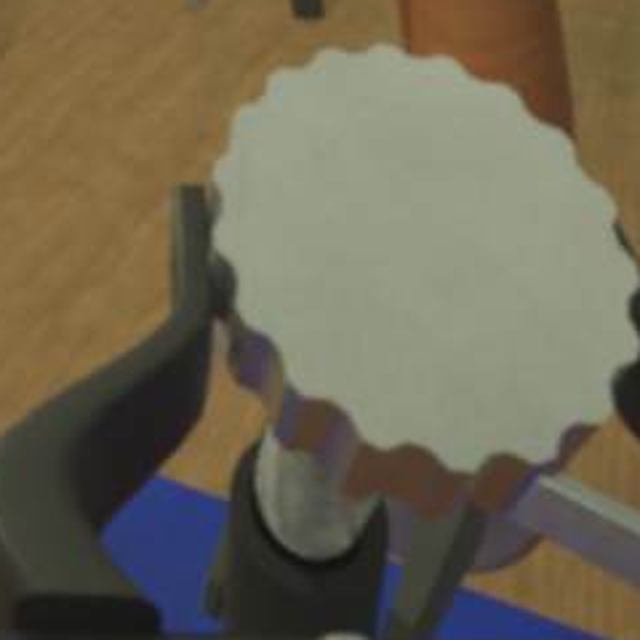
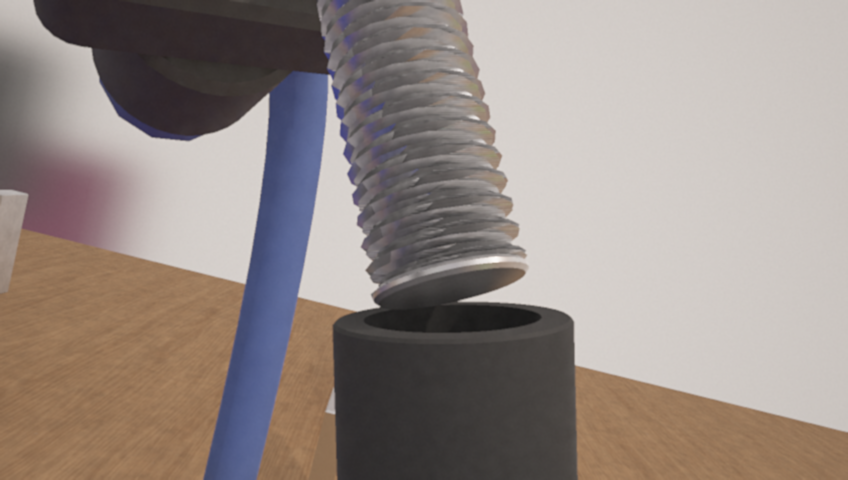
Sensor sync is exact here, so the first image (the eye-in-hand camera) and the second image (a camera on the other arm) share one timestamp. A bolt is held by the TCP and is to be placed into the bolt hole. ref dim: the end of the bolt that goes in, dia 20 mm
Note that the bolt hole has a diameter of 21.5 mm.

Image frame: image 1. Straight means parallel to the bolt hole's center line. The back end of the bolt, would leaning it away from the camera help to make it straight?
Yes
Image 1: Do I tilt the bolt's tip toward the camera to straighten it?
Yes.
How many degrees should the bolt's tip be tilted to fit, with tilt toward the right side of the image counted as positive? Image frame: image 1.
5.2°
